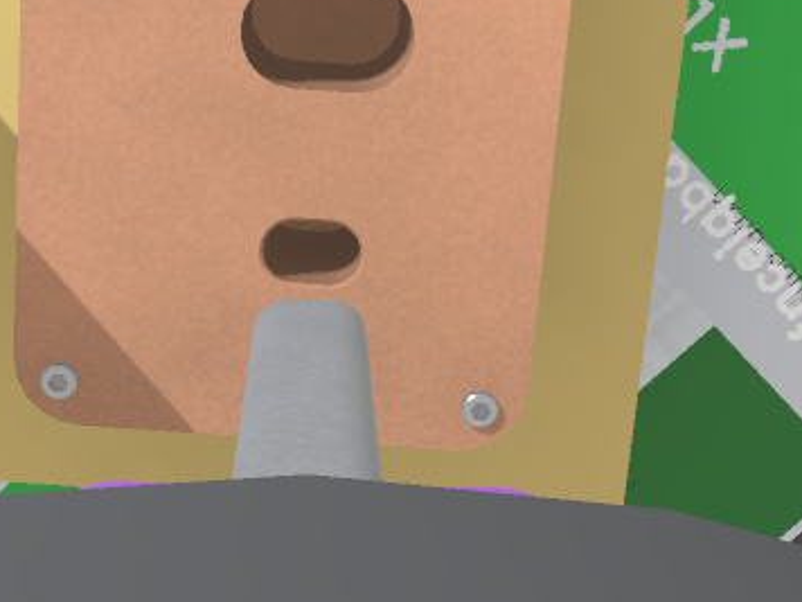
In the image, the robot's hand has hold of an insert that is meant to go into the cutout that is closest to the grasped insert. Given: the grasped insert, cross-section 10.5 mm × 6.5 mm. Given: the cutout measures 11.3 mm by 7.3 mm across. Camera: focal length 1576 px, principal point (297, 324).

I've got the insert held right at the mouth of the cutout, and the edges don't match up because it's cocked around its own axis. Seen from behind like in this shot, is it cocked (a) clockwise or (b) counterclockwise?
b
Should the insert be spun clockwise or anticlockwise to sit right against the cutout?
clockwise
